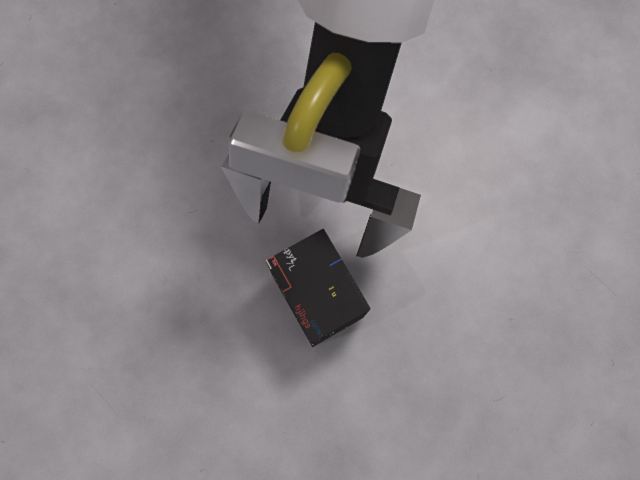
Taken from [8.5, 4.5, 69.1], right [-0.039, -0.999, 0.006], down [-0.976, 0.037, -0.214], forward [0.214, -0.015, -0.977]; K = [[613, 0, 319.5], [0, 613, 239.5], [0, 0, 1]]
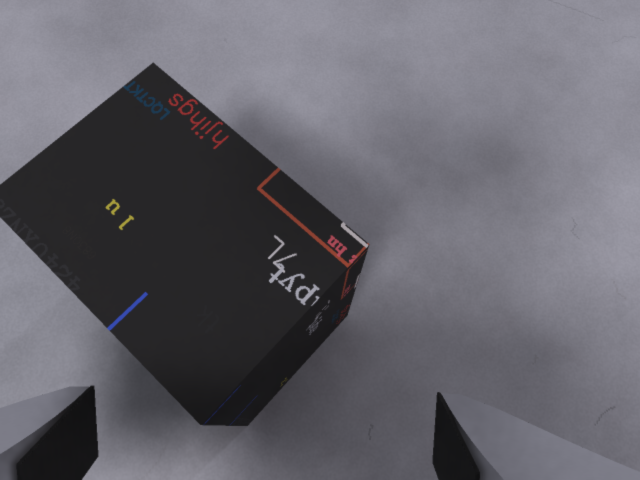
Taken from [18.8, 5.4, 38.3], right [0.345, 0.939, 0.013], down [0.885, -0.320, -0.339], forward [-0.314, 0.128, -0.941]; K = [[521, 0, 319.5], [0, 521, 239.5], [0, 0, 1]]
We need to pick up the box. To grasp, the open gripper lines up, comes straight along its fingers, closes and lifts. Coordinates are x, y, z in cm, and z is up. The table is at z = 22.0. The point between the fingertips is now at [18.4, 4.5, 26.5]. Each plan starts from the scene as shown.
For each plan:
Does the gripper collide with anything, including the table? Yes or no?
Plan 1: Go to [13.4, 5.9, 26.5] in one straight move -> Yes
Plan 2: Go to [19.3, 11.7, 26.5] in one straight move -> Yes
